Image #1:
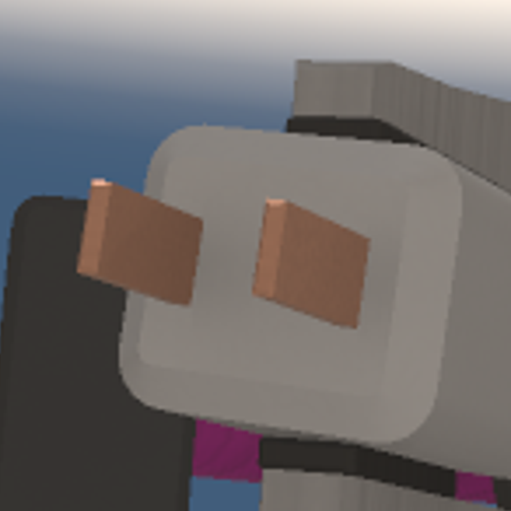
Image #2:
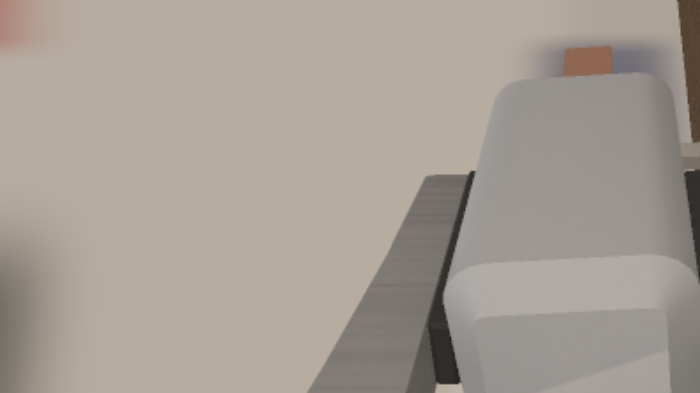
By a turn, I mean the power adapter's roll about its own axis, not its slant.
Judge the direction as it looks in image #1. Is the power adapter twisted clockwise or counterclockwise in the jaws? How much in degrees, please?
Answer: 4° clockwise
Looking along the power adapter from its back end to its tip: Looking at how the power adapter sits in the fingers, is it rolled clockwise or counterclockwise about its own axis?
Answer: counterclockwise
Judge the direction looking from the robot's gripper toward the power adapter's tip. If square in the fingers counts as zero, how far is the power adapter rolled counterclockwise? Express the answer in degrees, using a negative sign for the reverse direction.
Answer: 4
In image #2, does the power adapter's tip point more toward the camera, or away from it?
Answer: away
